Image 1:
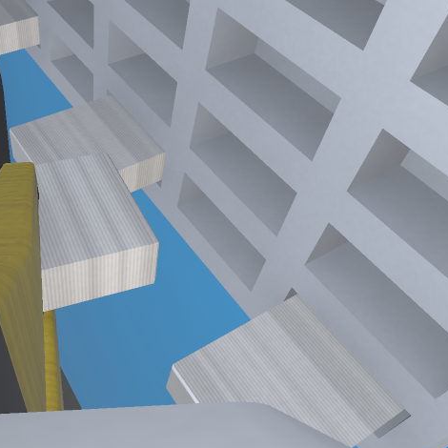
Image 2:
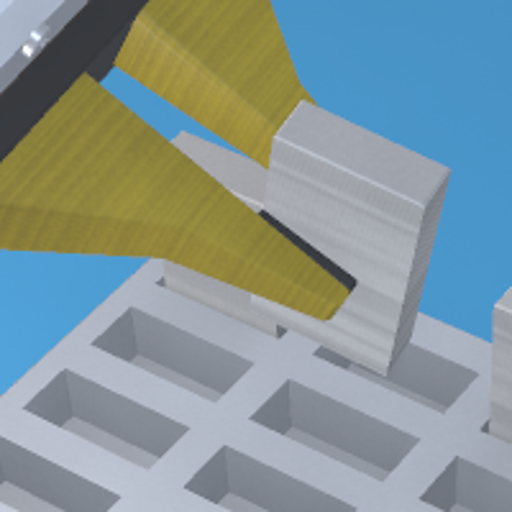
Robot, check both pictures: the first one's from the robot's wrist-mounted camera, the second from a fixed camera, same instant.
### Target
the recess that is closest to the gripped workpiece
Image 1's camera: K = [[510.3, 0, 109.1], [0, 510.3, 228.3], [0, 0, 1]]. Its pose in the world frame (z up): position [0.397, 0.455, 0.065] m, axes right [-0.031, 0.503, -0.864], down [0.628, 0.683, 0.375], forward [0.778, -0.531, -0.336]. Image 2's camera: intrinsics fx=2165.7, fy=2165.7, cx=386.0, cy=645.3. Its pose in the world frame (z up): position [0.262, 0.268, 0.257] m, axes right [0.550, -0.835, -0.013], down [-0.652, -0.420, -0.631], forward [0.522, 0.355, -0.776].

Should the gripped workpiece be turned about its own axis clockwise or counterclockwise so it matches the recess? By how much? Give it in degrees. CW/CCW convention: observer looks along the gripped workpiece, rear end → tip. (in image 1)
7.7 deg clockwise

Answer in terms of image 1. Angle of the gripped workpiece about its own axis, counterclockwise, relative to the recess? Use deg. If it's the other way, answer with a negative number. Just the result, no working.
7.7

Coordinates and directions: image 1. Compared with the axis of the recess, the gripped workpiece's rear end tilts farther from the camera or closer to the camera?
farther

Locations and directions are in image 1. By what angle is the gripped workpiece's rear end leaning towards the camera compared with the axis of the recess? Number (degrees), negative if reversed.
-5.6

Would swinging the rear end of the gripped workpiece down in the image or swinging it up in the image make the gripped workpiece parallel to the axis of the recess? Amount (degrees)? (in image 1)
10.3 deg down

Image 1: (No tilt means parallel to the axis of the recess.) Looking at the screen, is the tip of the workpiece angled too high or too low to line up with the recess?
Too low
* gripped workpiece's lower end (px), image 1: (130,213)
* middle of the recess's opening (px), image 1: (236,167)
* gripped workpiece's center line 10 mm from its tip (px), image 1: (70,226)
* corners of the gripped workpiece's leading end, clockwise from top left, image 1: (107,151), (160,241), (156,282), (107,190)
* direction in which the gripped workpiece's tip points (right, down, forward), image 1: [0.95, -0.21, 0.24]
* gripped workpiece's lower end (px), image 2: (330,326)
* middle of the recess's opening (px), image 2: (334,429)
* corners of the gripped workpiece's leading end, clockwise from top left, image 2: (275,275), (410,339), (385,378), (249,312)
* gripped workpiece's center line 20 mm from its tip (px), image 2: (346,236)
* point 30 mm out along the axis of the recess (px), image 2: (328,285)
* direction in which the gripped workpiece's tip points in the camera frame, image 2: [-0.14, 0.52, 0.84]
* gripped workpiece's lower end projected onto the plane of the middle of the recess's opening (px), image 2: (334,429)
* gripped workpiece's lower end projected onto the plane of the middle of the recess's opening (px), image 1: (236,167)

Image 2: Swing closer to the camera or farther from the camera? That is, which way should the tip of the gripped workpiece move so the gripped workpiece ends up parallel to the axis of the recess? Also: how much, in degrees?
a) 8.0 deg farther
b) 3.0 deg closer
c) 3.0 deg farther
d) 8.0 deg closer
d
